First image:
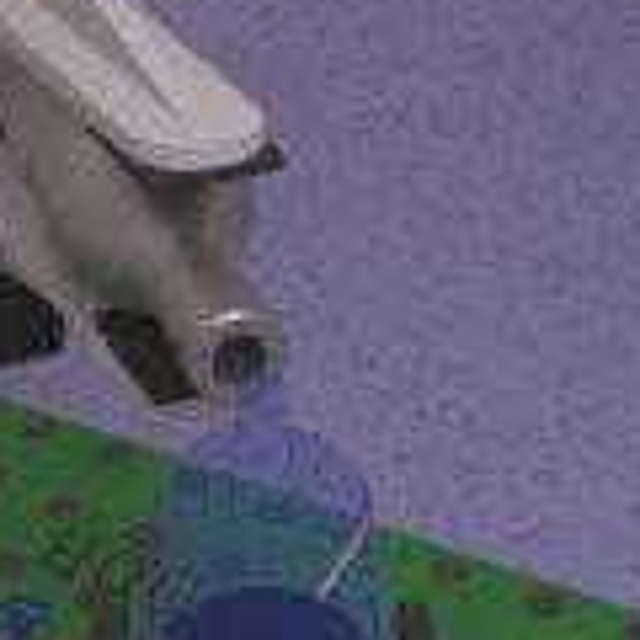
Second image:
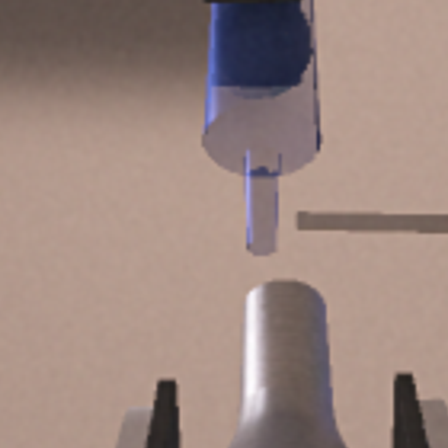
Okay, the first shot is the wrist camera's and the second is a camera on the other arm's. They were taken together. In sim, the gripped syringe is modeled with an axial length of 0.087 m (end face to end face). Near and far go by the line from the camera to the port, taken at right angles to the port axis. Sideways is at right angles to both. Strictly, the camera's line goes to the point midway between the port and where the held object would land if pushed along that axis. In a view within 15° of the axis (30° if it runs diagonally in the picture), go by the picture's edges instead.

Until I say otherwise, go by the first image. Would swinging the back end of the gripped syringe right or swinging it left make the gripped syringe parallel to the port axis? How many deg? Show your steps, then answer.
Tip at [262, 391]
30 mm back along its center line: [262, 588]
If it were straight, that would be at [371, 576]
The difference has a component of 100.0 px left
At about 12.2 px/mm, that's 100.0 / 12.2 = 8.2 mm
Its back end leans asin(8.2 / 30) = 16° that way, so its tip points right
Answer: Right, 16°

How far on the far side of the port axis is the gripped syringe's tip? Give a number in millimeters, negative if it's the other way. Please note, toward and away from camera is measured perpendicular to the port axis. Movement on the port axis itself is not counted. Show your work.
The first image: tip at [262, 391], port at [240, 360]
The second image: tip at [261, 247], port at [284, 309]
Let g be the gap along the axis, d the offset away from the first image's camera, and s the offset to the right in the first image
s ≈ 0.4 mm
In the first image it looks 3.8 mm out along the axis: 0.57 g + 0.82 d = 3.8
In the second image it looks 9.0 mm out along the axis: 0.69 g - 0.32 d - 0.65 s = 9.0
Solving: g = 11.8 mm, d = -3.6 mm
Answer: -3.6

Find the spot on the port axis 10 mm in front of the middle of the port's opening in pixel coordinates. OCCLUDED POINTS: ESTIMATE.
[268, 408]

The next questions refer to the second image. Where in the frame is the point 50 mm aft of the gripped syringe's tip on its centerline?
[262, 19]

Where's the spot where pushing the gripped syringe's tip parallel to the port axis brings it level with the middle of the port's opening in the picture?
[261, 303]

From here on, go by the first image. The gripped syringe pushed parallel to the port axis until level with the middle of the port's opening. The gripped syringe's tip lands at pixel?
[229, 335]
